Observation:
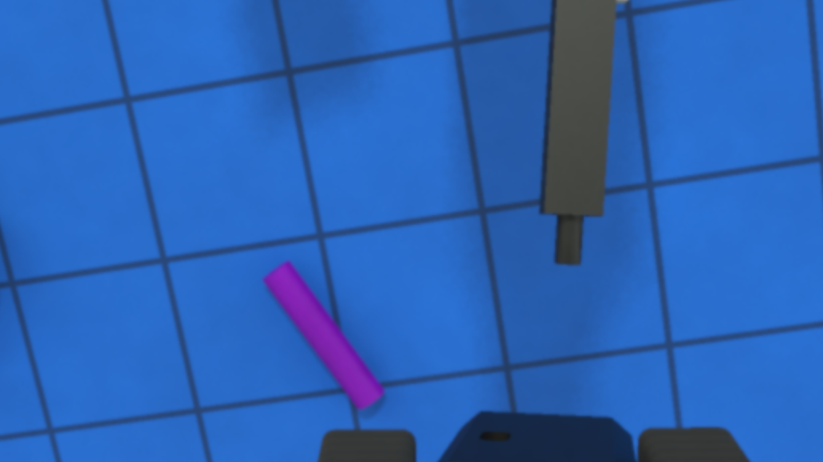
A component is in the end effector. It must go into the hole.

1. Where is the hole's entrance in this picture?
[495, 436]

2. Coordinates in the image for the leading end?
[567, 264]

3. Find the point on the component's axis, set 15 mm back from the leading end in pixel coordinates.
[575, 117]

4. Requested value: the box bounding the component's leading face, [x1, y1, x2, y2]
[554, 263, 580, 265]

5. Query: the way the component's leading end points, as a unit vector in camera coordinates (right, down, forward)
[-0.05, 1.00, 0.07]

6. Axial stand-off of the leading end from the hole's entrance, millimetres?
17.9 mm

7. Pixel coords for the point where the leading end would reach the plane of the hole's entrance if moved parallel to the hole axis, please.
[561, 435]

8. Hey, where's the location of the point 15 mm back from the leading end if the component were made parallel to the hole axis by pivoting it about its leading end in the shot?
[572, 117]

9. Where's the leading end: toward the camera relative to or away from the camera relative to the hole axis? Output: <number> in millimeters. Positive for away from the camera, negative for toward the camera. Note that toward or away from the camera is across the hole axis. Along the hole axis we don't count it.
2.1

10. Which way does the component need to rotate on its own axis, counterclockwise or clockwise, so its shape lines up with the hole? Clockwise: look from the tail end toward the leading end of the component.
clockwise

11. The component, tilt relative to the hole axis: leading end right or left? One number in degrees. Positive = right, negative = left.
-1

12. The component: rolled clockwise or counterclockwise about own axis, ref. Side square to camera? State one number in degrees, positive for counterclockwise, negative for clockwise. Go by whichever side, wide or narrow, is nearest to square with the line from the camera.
5
